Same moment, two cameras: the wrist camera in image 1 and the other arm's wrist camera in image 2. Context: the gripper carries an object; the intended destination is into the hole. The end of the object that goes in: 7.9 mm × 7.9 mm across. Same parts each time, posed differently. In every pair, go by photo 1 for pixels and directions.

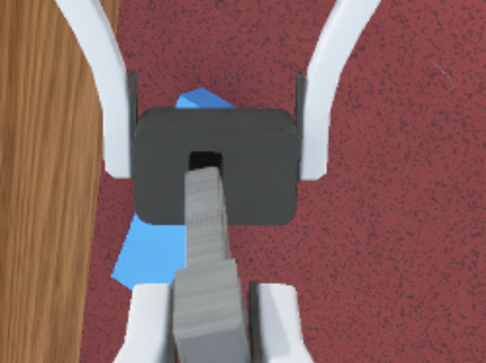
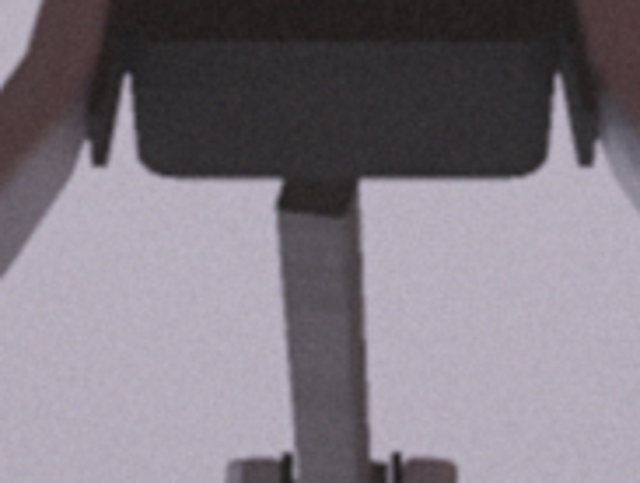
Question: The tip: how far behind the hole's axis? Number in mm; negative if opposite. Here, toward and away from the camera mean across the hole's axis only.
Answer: 0
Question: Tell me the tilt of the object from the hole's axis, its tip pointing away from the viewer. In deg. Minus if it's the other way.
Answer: 0
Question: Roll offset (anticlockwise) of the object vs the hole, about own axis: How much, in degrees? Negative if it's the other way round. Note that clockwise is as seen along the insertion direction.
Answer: 12

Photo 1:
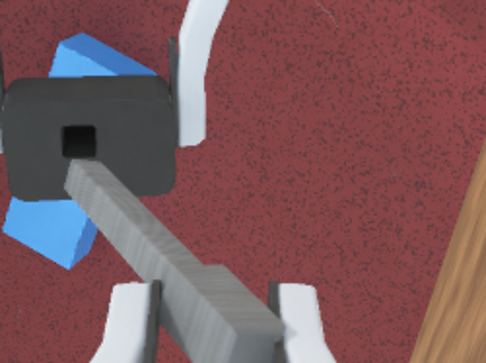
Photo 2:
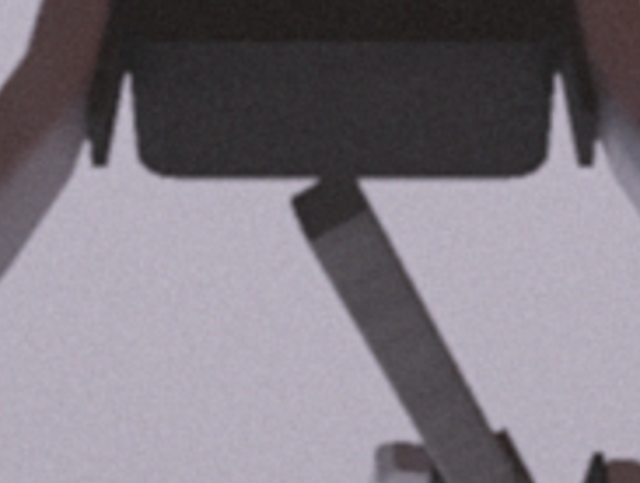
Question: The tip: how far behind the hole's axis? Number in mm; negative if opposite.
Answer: 2
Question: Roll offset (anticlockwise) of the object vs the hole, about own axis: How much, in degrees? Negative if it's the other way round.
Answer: -18

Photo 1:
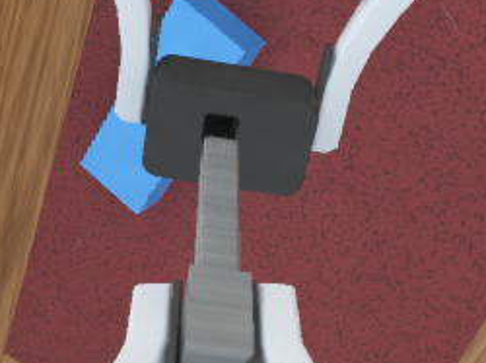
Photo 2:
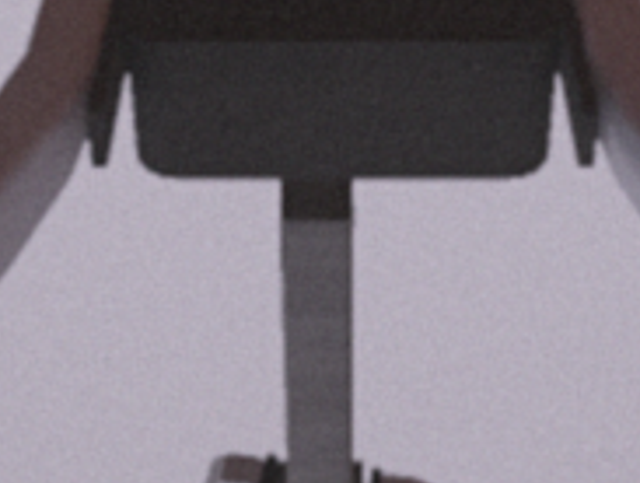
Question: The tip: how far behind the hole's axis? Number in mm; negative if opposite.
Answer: 0
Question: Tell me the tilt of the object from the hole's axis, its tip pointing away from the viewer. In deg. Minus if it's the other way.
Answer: 0
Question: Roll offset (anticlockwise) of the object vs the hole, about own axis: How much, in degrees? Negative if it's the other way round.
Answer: 0

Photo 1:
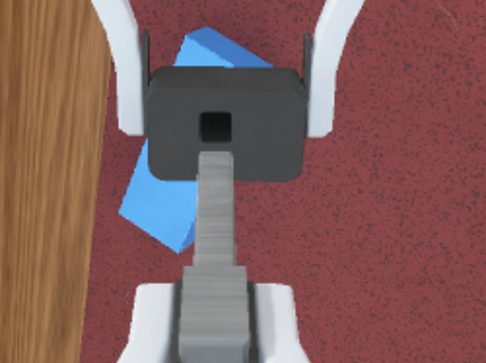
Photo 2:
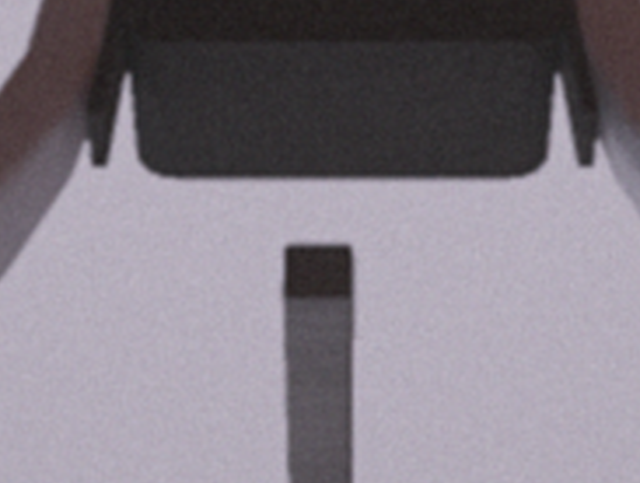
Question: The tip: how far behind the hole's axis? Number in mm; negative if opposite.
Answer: 0
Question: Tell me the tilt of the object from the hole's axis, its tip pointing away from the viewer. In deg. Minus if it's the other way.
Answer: 0
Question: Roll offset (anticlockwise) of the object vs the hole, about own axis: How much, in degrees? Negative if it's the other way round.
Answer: 0
